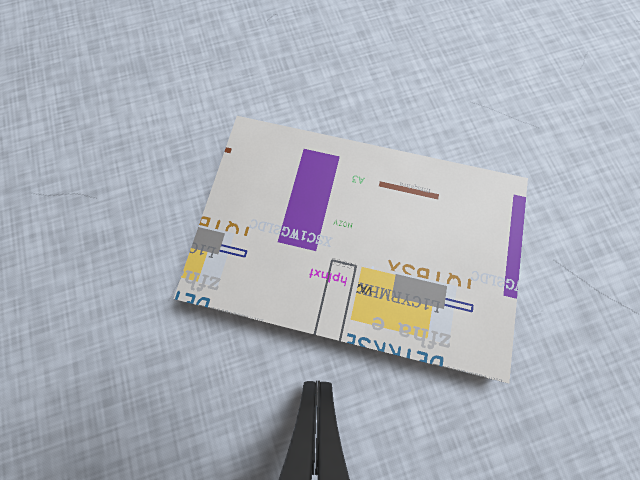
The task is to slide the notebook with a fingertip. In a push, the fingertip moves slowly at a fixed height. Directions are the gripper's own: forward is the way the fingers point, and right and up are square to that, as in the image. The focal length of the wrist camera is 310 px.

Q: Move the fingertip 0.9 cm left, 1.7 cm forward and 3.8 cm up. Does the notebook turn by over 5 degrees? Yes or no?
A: Yes

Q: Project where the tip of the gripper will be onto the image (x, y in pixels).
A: (299, 277)

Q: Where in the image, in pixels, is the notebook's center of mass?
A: (357, 238)

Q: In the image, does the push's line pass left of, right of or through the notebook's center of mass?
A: Left of it
